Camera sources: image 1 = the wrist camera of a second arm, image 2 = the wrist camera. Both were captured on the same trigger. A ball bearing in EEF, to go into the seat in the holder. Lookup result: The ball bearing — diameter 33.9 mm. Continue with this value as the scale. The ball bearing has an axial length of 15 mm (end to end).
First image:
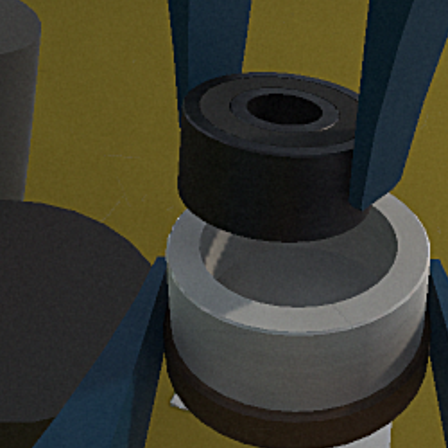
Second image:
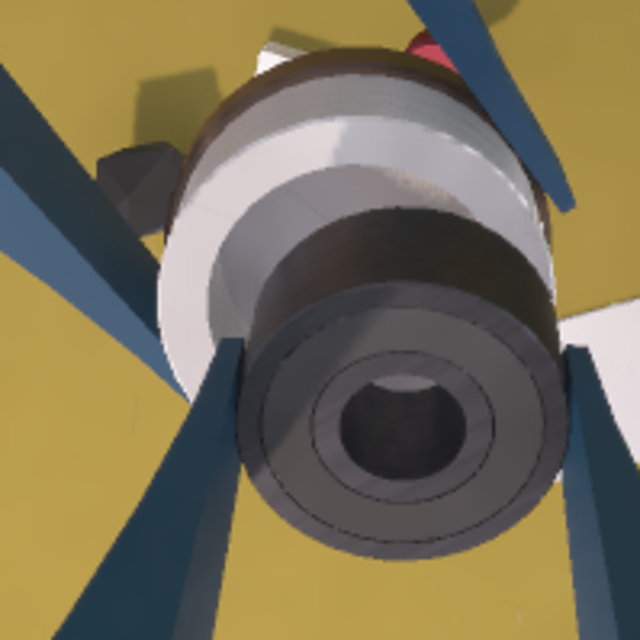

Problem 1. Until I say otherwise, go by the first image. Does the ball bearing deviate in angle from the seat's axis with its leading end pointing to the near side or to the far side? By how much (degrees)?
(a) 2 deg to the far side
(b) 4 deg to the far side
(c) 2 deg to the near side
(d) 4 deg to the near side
d
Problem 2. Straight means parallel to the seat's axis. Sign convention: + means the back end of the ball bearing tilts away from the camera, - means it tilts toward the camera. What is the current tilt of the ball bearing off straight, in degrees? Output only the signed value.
+4
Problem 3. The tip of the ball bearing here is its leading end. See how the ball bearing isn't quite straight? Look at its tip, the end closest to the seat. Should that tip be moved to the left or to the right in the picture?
Right
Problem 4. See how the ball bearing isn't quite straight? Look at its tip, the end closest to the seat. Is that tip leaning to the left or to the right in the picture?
Left
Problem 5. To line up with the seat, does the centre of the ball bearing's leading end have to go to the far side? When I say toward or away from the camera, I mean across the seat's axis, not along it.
no
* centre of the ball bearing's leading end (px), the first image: x=275, y=188
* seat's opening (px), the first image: x=298, y=239
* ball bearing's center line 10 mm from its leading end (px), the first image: x=281, y=136
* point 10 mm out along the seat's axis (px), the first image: x=299, y=191
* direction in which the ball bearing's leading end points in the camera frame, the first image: [-0.12, 0.93, 0.36]
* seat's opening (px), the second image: x=357, y=305
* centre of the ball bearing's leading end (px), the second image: x=405, y=342
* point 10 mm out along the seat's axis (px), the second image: x=356, y=346
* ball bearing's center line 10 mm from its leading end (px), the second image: x=403, y=397
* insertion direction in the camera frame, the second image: [-0.05, -0.25, 0.97]
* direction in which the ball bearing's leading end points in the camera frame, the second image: [-0.01, -0.36, 0.93]
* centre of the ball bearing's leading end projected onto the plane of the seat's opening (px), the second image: x=403, y=308
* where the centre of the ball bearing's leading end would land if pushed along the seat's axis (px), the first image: x=275, y=227
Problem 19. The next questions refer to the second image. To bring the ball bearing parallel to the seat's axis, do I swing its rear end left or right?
right
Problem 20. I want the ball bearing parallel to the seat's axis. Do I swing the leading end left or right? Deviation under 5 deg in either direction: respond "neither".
neither
